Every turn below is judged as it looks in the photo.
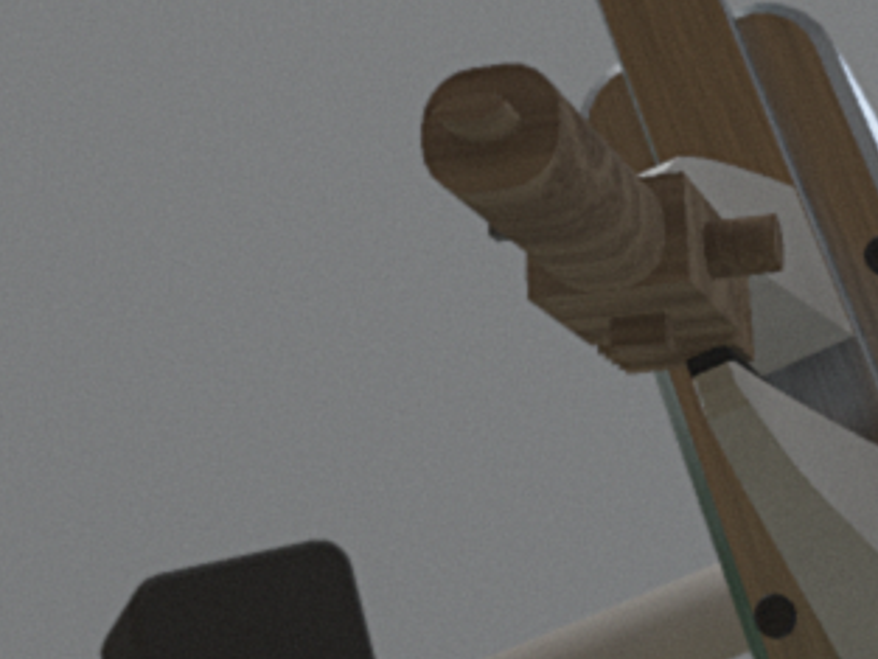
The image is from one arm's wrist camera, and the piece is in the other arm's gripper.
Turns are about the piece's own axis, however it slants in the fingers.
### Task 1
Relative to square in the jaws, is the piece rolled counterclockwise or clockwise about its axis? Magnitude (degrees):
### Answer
17° clockwise
